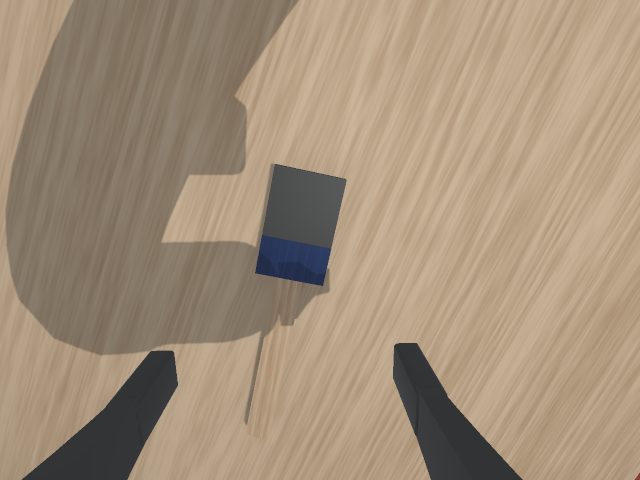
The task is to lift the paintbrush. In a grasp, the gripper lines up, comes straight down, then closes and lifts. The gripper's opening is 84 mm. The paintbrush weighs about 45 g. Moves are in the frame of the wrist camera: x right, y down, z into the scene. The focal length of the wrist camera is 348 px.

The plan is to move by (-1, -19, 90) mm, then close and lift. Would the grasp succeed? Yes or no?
No

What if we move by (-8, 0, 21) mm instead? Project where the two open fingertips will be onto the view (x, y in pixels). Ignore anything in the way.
(178, 351) and (366, 345)

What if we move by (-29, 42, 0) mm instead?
(100, 477) and (318, 468)
